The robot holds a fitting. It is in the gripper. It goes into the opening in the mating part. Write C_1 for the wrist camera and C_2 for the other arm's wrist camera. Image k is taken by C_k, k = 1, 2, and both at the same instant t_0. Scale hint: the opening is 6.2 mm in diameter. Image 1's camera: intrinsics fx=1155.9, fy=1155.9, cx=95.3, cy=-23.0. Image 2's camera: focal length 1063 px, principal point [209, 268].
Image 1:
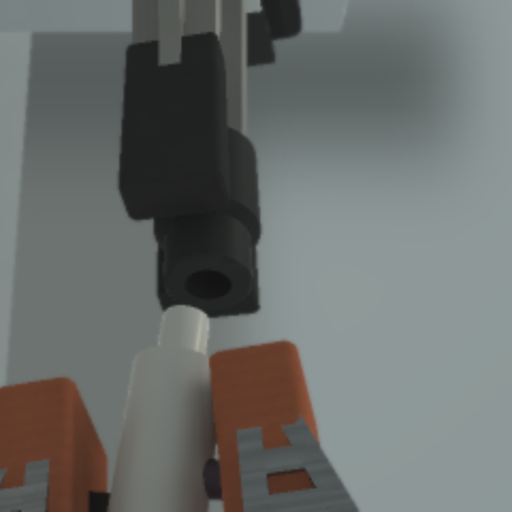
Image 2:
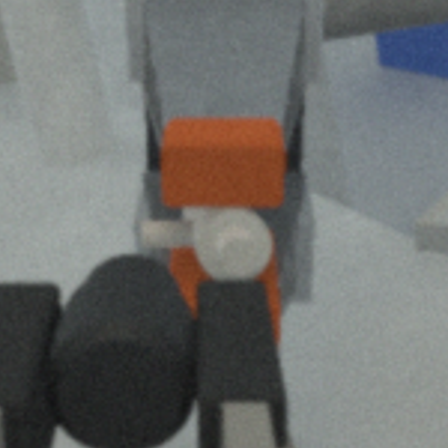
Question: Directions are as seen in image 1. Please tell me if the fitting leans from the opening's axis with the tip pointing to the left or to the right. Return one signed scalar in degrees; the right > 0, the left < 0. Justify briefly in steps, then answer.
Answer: Tip at [186, 317]
20 mm back along its center line: [161, 489]
If it were straight, that would be at [186, 483]
The difference has a component of 25.5 px to the left
At about 9.72 px/mm, that's 25.5 / 9.72 = 2.6 mm
Its tail end leans asin(2.6 / 20) = 7° that way, so its tip points to the right
Answer: 7
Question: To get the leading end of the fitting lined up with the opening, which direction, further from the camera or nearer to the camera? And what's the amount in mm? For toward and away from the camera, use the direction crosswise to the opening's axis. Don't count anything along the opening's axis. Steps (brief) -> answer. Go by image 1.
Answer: Image 1: tip at [186, 317], opening at [208, 284]
Image 2: tip at [240, 256], opening at [131, 300]
Let g be the gap along the axis, d the offset away from image 1's camera, and s the offset to the right in image 1
s ≈ -2.7 mm
In image 1 it looks 3.7 mm out along the axis: 0.8 g + 0.6 d + 0.01 s = 3.7
In image 2 it looks 13.3 mm across the axis (right is positive): -0.94 d - 0.33 s = 13.3
Solving: g = 14.6 mm, d = -13.2 mm
Answer: 13.2 mm further
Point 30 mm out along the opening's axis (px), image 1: [211, 505]
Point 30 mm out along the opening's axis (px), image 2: [141, 219]
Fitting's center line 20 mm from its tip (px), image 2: [224, 229]
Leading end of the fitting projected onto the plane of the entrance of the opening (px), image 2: [246, 299]
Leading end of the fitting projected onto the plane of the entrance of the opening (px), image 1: [186, 219]
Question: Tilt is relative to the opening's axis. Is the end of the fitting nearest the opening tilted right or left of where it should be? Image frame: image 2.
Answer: right
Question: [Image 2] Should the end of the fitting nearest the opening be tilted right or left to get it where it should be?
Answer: left
